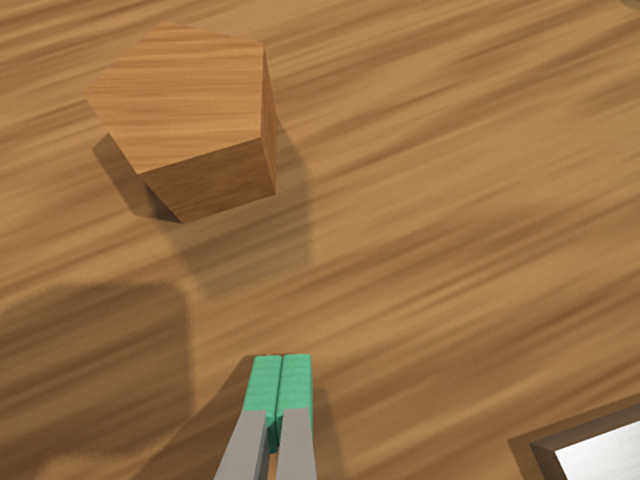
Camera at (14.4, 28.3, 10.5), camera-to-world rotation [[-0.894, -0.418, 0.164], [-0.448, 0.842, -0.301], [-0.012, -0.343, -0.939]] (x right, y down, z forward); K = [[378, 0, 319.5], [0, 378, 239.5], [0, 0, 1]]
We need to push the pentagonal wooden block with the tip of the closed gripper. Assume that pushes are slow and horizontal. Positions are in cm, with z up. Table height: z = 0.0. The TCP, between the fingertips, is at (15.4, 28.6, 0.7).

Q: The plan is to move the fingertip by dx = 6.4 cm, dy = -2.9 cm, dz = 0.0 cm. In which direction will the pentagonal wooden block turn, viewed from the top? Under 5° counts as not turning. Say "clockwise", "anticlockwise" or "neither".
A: clockwise

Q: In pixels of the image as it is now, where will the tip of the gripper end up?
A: (141, 176)

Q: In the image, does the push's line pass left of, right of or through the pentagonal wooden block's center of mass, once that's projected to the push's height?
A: Left of it

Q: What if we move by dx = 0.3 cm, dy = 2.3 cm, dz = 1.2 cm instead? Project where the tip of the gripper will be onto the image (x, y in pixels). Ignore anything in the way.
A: (210, 475)

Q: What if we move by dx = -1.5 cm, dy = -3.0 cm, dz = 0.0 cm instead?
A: (388, 291)

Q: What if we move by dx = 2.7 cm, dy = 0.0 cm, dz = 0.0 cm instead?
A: (192, 322)
